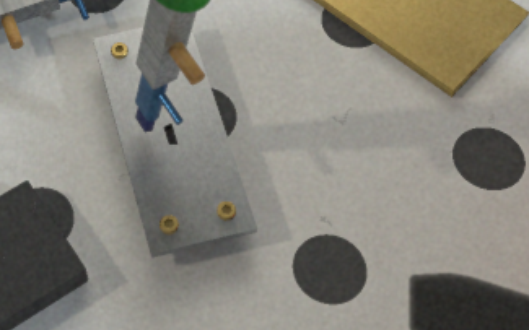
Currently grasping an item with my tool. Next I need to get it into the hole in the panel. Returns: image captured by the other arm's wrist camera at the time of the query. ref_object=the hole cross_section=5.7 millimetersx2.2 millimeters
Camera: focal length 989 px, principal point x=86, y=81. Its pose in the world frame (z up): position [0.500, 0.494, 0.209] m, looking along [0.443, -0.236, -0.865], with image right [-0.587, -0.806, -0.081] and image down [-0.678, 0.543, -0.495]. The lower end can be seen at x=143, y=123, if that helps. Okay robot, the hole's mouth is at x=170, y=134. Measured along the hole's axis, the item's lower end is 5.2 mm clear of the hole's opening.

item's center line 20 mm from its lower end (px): x=154, y=77
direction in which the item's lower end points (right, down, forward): [-0.07, 0.53, 0.85]
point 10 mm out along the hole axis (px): x=170, y=114
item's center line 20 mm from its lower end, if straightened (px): x=140, y=80
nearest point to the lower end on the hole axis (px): x=170, y=124
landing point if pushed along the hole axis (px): x=144, y=133

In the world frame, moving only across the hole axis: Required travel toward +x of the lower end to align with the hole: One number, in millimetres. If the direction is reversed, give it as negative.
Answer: -4

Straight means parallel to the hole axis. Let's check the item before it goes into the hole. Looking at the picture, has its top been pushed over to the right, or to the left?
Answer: Right

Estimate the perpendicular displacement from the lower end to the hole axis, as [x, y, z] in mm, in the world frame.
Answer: [-4.1, -4.7, 0.0]

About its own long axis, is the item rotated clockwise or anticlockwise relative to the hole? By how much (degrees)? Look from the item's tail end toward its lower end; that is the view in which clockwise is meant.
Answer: 17° anticlockwise

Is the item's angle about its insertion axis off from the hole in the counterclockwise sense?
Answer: Yes.

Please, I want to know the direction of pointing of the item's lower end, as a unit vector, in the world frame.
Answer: [0.06, 0.15, -0.99]

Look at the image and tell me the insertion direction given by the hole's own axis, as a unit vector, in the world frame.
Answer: [0.00, 0.00, -1.00]

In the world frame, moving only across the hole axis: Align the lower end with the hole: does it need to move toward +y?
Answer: no

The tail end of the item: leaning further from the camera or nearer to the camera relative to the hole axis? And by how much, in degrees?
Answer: 2° further

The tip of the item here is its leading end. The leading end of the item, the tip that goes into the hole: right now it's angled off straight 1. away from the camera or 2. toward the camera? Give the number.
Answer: 2
